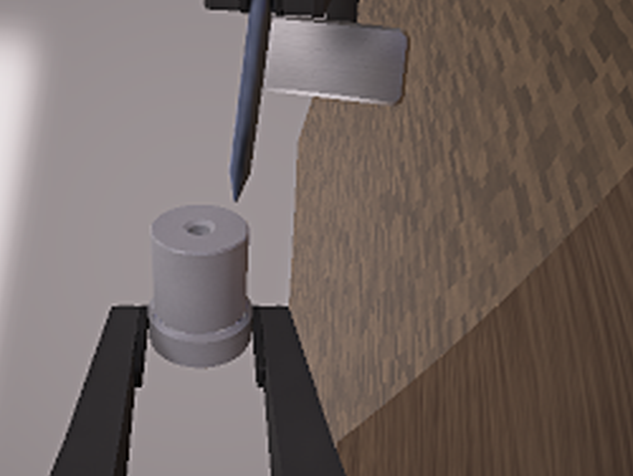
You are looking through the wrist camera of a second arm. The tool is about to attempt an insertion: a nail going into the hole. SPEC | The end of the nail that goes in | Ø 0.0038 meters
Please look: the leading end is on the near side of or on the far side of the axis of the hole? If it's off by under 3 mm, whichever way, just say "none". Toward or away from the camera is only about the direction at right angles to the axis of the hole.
Near side
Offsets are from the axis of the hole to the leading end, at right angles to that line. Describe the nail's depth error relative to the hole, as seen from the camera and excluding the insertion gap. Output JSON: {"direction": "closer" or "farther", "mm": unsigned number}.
{"direction": "closer", "mm": 8.2}
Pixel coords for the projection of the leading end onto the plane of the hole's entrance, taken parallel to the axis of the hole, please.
(234, 249)
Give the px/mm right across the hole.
5.1
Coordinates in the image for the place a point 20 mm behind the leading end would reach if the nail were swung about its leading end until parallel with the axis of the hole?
(238, 91)
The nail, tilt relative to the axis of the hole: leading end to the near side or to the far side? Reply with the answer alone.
Near side
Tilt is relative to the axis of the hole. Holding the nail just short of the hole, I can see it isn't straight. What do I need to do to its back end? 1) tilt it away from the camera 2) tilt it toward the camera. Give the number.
2
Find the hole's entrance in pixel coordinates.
(199, 226)
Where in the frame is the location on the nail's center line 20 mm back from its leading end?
(250, 90)
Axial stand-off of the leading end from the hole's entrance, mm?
9.8 mm
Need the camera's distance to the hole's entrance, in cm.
11.6 cm
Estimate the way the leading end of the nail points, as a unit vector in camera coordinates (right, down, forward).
[-0.11, 0.88, 0.46]
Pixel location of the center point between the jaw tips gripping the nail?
(260, 1)
